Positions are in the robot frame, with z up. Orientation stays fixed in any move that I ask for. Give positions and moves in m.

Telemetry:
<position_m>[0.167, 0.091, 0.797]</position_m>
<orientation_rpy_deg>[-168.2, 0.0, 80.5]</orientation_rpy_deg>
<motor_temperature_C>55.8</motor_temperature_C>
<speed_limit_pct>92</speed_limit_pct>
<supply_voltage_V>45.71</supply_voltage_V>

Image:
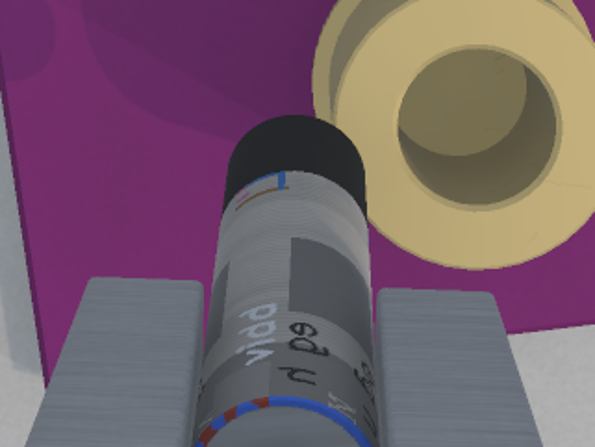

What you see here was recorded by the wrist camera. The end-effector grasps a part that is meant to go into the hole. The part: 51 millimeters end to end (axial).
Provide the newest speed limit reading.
92%

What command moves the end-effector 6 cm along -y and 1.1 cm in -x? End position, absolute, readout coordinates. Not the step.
[0.156, 0.031, 0.797]
